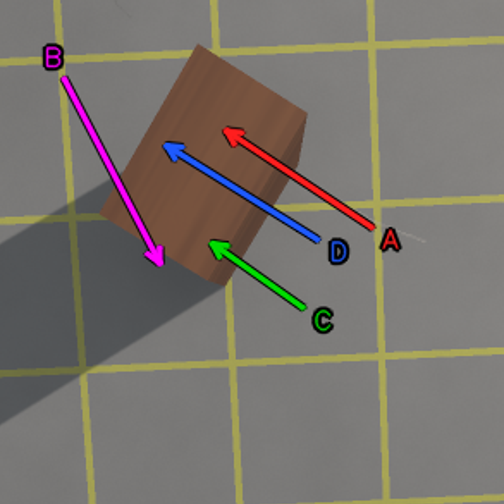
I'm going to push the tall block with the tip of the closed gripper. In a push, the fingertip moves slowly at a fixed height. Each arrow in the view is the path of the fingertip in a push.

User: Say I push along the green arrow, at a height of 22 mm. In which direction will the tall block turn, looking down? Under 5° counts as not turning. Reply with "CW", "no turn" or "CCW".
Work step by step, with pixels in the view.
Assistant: The push goes from [303, 307] to [212, 243].
In the view, it goes mostly left.
The center of mass is at [213, 185]. Projected to the push's height, it's at [217, 193].
The push's line passes below the center of mass.
Pushing left, below the center of mass, turns it clockwise.
Answer: CW
